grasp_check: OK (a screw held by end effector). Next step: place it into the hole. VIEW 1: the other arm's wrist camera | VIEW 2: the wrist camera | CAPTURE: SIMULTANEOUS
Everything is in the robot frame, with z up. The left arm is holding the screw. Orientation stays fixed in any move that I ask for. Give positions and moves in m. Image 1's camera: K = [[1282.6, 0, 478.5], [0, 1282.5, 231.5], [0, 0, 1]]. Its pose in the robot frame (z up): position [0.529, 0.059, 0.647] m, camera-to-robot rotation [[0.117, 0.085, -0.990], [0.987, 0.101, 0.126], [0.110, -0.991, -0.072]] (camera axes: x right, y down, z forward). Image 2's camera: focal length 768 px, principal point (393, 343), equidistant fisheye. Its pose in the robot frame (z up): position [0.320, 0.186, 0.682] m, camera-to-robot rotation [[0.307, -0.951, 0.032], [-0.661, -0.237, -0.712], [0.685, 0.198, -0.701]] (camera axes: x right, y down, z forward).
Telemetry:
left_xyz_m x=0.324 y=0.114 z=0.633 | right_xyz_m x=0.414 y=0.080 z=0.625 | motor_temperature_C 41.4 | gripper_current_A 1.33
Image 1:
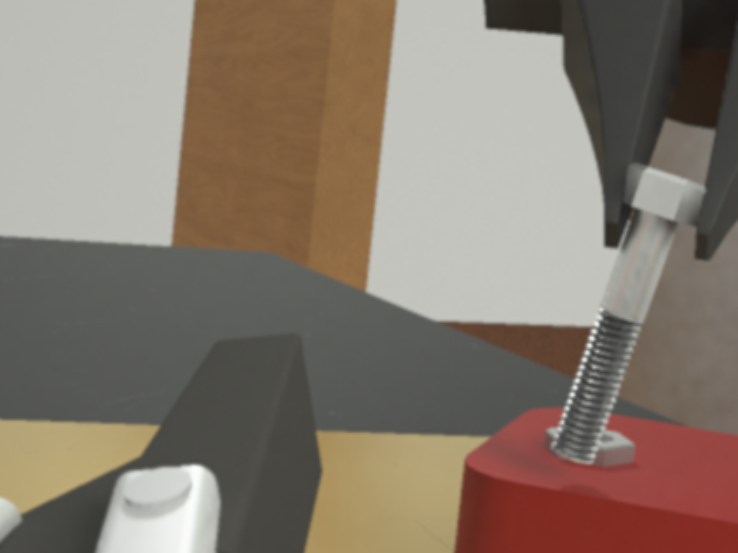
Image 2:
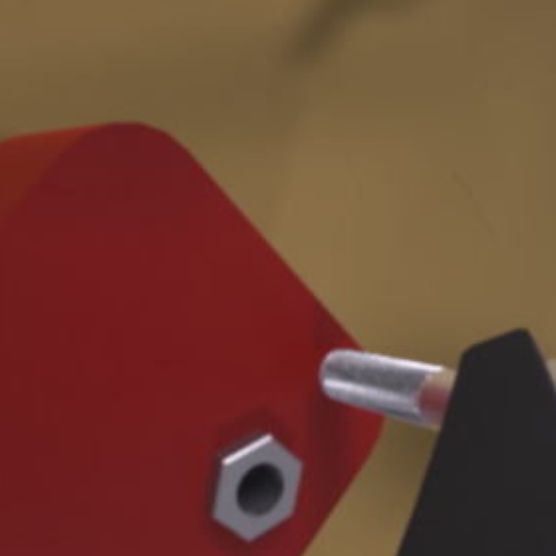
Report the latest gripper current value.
1.33 A
